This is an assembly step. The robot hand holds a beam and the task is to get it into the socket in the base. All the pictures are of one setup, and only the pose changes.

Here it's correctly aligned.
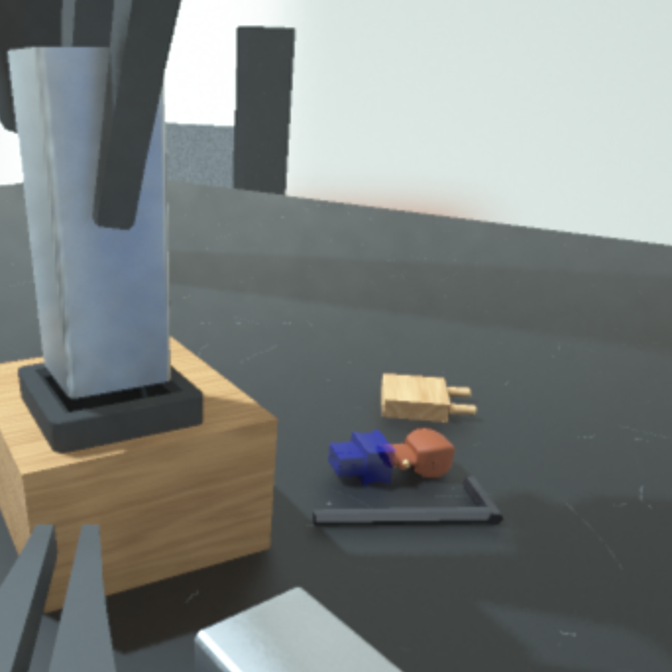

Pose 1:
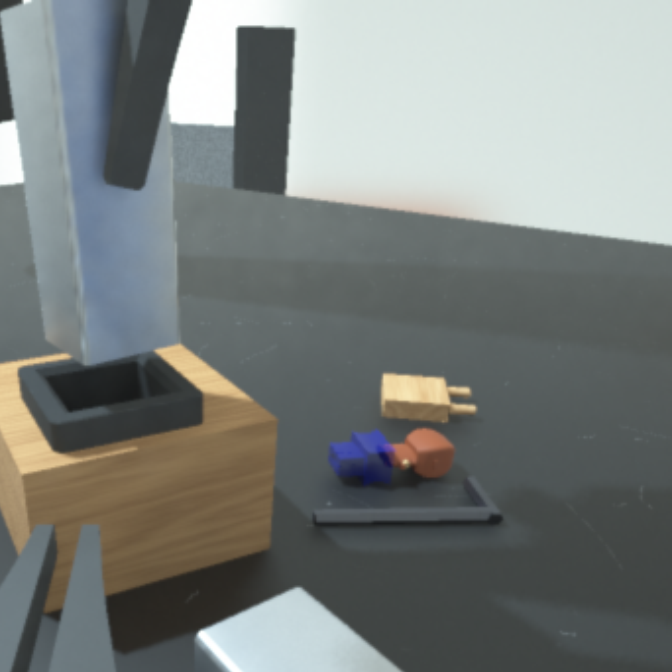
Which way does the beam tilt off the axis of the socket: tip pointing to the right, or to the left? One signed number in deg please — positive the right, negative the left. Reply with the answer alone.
2

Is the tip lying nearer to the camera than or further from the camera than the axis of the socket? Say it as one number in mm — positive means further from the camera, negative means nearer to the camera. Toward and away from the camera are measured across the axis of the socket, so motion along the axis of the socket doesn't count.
1

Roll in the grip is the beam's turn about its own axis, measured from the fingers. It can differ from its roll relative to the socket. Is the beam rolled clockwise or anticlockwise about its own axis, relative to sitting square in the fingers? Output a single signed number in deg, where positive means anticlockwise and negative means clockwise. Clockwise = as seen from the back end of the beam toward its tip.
0

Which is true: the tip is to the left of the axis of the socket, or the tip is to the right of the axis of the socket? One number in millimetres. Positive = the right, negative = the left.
2

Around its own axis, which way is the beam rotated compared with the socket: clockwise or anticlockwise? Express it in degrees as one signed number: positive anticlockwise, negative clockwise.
7

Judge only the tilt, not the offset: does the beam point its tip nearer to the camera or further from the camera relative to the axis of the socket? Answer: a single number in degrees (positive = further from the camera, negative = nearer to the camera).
-2
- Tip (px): (111, 340)
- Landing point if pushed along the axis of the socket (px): (114, 378)
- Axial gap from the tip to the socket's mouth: 12 mm

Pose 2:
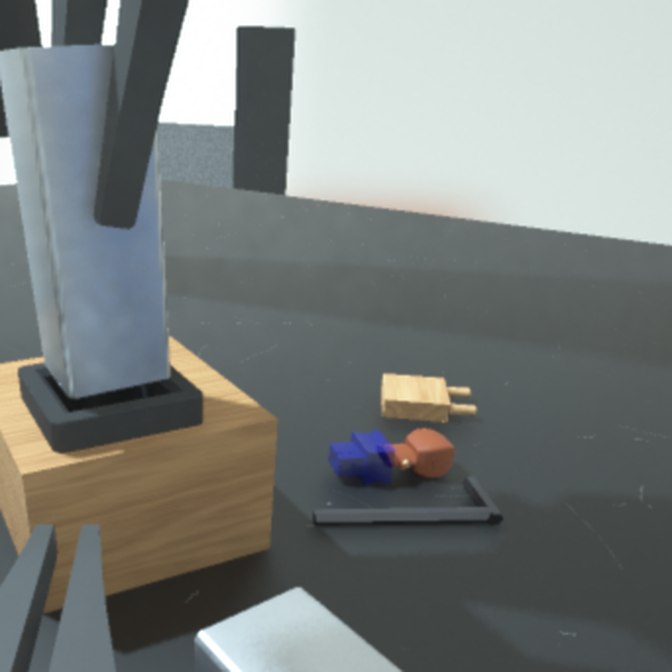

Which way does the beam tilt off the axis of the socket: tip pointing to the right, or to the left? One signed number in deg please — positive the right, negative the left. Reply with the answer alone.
2

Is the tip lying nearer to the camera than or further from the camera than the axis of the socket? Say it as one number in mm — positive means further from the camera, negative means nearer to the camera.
0

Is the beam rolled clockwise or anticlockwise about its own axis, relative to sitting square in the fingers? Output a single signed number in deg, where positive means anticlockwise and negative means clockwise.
-5

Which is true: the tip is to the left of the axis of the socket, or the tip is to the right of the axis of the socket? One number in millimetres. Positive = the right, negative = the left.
0

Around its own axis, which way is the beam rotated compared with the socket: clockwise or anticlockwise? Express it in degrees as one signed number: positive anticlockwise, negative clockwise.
0

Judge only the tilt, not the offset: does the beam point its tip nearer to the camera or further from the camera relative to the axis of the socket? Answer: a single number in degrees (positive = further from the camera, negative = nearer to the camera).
1
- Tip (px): (106, 369)
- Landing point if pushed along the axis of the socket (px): (106, 379)
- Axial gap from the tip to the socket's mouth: 3 mm

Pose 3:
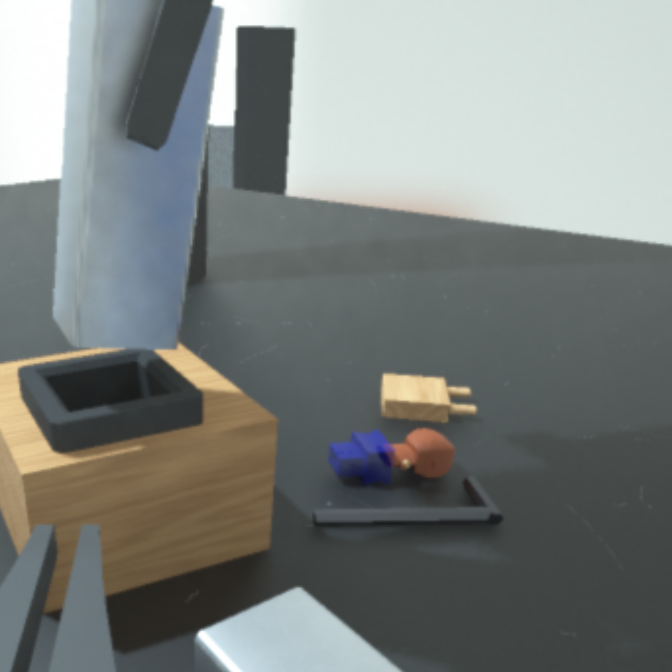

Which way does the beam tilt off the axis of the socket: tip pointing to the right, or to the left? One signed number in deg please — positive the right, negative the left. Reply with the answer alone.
-9

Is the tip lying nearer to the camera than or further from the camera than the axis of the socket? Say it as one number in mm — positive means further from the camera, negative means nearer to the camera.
2

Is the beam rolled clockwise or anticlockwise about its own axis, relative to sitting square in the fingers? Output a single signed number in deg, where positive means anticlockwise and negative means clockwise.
8

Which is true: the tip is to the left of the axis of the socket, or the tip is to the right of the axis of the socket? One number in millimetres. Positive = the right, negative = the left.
3

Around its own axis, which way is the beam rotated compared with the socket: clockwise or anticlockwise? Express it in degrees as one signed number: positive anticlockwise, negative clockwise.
-4

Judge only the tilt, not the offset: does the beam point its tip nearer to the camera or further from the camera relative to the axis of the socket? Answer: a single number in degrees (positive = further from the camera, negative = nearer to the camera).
-2
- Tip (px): (113, 331)
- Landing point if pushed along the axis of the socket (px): (116, 376)
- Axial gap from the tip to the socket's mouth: 14 mm

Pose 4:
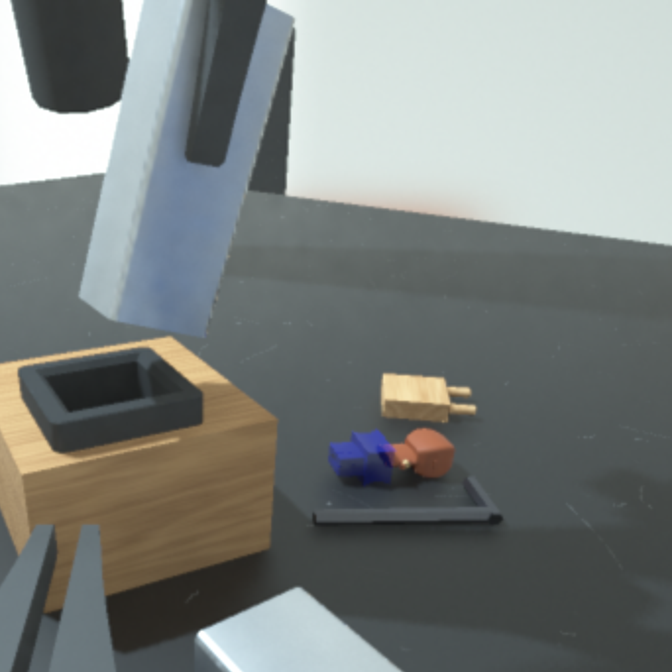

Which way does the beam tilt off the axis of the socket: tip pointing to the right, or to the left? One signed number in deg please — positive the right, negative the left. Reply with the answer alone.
-17

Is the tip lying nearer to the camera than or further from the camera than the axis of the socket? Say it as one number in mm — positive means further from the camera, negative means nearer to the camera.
5

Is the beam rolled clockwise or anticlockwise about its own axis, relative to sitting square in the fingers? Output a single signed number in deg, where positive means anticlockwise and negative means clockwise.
0

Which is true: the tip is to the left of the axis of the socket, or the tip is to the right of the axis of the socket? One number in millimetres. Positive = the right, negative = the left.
11

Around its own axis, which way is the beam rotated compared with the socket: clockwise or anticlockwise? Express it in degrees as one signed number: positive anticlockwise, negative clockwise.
0

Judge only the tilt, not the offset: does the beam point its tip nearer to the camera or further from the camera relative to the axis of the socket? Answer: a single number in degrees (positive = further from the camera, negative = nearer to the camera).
-8
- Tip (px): (141, 316)
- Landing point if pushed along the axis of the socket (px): (143, 371)
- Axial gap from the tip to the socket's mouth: 17 mm

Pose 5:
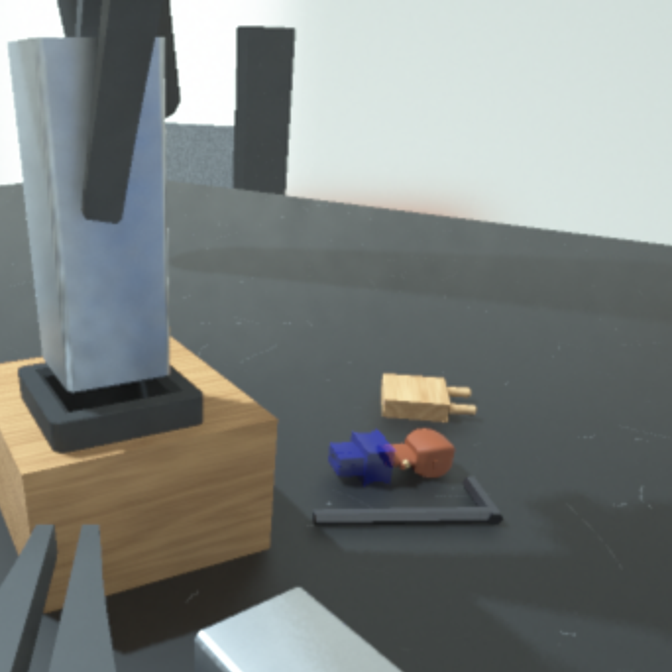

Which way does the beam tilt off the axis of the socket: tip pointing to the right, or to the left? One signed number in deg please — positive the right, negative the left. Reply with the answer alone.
0

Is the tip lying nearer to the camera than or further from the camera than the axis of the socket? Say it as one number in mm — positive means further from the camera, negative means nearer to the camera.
0

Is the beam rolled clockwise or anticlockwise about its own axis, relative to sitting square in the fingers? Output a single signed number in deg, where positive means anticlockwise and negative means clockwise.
9

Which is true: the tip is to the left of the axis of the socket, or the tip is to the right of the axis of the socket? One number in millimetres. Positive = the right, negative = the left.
0

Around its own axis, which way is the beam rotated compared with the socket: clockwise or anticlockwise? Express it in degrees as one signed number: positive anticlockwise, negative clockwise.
0

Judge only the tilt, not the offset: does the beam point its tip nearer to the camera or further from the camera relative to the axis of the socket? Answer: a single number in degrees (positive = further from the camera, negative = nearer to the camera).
0
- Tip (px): (104, 364)
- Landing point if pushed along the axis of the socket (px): (105, 379)
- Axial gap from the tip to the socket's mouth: 5 mm

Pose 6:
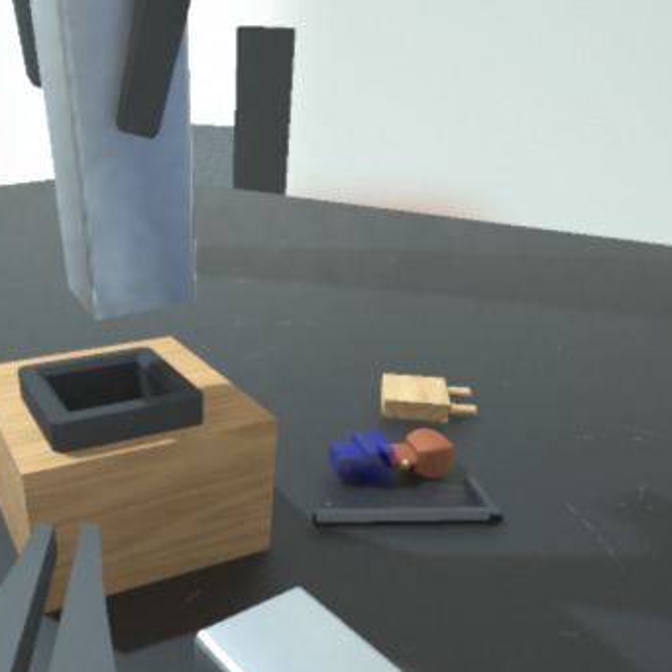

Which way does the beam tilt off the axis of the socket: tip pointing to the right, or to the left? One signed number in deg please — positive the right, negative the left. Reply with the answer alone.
2

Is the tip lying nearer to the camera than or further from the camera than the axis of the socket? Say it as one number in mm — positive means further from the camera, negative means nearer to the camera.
8

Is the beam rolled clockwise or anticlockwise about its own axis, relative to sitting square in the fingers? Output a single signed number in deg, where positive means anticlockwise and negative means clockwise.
0

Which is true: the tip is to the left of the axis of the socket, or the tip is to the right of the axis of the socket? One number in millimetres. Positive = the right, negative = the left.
8

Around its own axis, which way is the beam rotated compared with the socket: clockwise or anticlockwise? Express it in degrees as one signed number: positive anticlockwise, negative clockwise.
-2

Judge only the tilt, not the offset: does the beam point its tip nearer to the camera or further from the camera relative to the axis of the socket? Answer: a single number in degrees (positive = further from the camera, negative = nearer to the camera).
5
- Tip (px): (130, 292)
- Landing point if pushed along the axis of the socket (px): (134, 368)
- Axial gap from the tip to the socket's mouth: 23 mm

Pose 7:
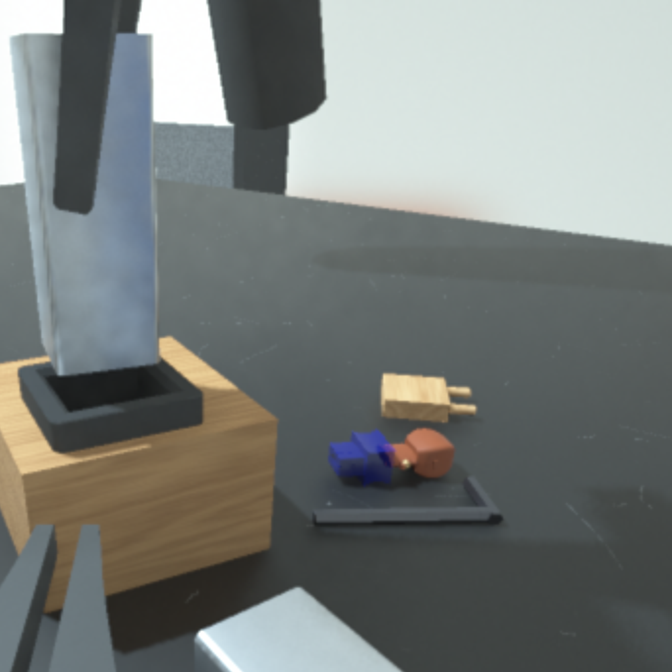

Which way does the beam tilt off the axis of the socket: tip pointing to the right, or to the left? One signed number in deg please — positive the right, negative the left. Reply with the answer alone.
0

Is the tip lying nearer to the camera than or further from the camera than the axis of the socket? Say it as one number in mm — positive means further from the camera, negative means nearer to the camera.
8

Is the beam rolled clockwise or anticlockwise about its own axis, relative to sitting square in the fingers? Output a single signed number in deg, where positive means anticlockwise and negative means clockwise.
20

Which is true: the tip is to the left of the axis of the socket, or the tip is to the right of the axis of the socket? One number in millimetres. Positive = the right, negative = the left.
-2

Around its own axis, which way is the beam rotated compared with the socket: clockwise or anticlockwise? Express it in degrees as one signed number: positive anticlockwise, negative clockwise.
-5

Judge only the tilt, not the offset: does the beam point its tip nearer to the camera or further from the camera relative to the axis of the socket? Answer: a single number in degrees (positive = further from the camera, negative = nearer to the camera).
1
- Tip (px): (99, 351)
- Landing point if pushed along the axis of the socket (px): (100, 369)
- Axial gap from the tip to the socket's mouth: 6 mm
